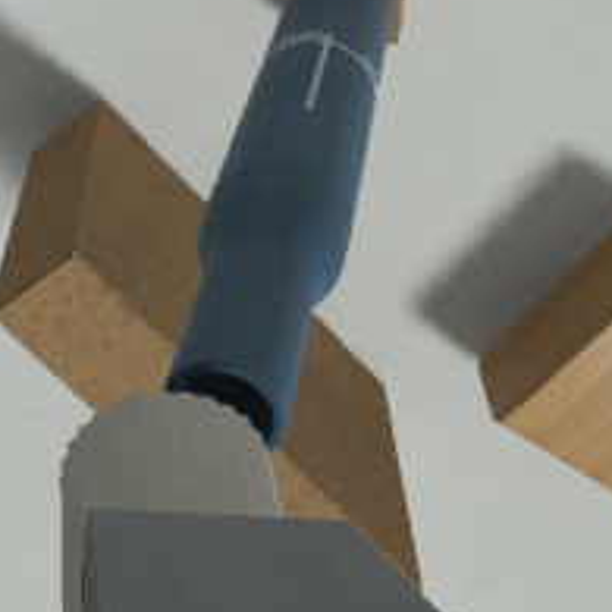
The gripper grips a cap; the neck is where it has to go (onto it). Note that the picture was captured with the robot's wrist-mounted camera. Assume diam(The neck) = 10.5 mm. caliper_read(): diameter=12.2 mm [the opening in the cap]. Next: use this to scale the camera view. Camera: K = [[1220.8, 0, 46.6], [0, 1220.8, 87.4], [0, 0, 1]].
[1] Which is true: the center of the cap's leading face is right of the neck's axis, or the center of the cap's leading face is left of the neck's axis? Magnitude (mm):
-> left, 3 mm
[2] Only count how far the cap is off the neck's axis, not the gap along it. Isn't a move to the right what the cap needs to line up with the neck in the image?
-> Yes
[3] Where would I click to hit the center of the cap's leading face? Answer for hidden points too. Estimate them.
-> [165, 473]
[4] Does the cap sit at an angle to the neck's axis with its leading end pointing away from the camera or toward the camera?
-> away
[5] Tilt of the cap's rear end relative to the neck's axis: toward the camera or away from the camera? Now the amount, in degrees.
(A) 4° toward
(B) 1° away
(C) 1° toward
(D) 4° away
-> A
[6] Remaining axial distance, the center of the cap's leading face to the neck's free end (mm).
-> 6 mm
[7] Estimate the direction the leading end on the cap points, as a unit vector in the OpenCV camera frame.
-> [0.00, -0.44, 0.90]
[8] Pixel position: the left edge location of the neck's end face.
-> [161, 392]
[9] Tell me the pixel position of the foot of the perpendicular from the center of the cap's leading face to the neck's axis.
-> [209, 461]
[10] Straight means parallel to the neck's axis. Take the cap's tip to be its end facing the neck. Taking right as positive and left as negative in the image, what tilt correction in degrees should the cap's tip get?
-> 18°
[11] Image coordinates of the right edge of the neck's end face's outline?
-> [284, 436]
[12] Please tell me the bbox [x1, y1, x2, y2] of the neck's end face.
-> [160, 362, 286, 463]
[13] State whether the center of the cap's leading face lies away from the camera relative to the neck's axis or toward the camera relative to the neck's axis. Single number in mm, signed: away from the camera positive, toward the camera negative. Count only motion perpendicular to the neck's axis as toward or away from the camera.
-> 3
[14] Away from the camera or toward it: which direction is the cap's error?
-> Away from the camera.
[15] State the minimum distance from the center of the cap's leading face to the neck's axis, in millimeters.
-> 4 mm
